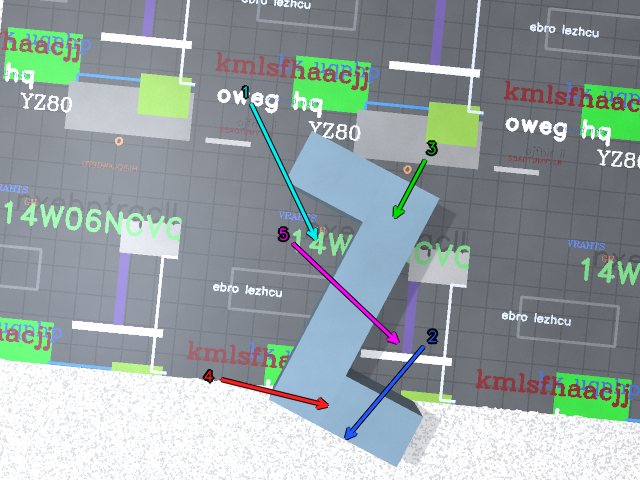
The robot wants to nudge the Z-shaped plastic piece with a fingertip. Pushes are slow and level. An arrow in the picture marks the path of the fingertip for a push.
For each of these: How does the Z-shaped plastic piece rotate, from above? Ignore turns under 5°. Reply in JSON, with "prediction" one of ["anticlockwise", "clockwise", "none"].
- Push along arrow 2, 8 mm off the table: {"prediction": "clockwise"}
